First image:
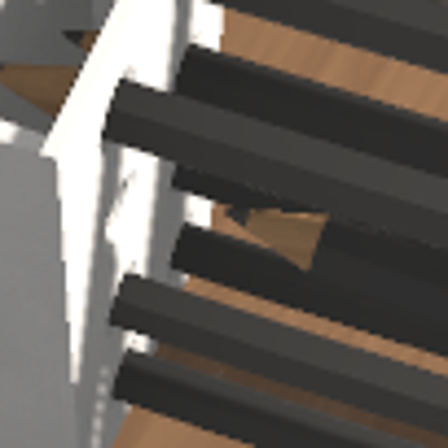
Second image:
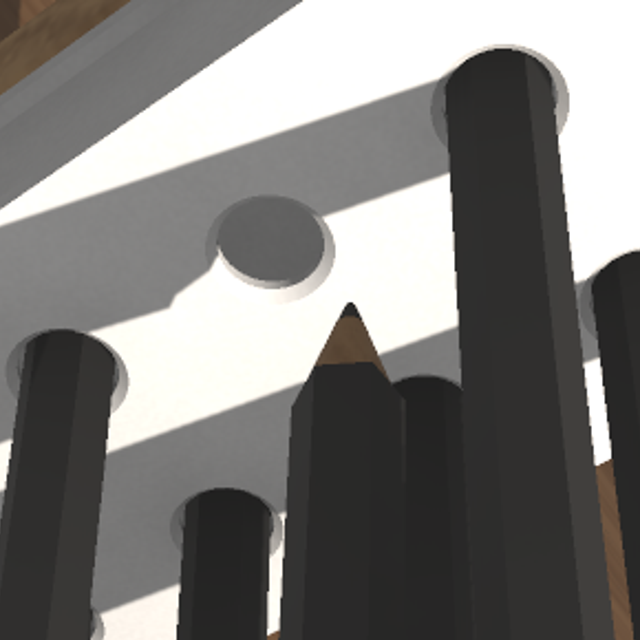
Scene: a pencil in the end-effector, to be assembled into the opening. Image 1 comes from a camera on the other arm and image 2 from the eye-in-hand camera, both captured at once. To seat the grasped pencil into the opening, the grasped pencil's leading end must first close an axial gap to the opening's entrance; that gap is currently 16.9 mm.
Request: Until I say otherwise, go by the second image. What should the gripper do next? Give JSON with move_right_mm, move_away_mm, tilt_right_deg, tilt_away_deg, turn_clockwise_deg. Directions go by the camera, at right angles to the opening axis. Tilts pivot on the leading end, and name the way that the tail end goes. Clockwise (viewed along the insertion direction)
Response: {"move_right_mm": -8.2, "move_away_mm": 6.0, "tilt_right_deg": 1, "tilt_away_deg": 2, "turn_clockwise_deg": 0}
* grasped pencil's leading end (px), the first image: [225, 211]
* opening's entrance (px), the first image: [120, 212]
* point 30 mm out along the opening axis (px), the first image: [304, 272]
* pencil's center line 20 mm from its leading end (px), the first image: [352, 256]
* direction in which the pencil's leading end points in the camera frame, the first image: [-0.91, -0.31, 0.28]
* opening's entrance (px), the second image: [270, 251]
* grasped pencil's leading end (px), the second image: [350, 306]
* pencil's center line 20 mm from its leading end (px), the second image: [347, 438]
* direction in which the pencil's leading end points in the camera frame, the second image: [0.02, -0.77, 0.64]
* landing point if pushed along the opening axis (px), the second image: [350, 204]
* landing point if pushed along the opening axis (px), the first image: [120, 176]
